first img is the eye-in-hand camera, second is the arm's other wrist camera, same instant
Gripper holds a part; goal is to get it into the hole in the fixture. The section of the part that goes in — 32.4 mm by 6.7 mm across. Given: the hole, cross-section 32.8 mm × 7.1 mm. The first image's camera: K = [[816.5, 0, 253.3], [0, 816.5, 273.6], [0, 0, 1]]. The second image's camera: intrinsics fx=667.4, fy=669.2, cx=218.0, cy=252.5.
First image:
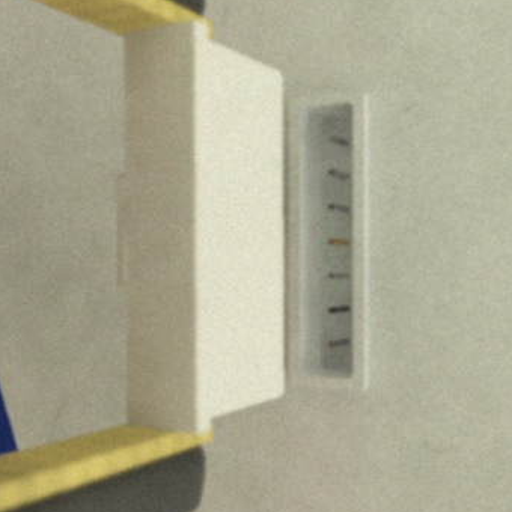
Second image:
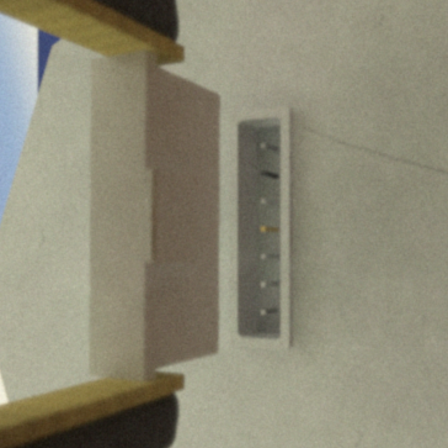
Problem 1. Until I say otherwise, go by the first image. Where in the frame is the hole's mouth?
[325, 241]
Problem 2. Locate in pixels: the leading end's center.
[254, 234]
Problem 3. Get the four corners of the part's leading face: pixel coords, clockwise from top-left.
[225, 78], [283, 70], [284, 396], [227, 392]
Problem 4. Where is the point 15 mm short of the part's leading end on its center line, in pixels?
[169, 229]
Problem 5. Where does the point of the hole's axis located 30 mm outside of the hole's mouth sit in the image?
[186, 228]
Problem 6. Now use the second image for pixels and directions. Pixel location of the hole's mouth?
[258, 228]
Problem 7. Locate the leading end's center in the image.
[197, 224]
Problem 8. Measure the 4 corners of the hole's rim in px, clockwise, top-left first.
[237, 120], [280, 116], [280, 339], [237, 337]
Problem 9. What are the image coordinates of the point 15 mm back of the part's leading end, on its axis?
[124, 217]
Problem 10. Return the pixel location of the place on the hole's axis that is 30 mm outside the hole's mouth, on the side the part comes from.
[140, 219]
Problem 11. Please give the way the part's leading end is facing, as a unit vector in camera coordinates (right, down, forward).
[0.49, 0.01, 0.87]
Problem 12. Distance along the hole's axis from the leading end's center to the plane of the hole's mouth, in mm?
17.7 mm
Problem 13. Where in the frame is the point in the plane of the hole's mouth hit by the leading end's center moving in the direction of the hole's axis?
[258, 228]
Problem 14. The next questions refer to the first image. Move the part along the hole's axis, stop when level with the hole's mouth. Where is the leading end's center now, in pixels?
[326, 241]
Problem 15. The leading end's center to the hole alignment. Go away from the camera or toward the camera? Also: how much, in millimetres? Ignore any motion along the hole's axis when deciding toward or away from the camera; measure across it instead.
away, 0.1 mm
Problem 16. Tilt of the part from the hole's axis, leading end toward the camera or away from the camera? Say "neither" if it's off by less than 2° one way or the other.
neither
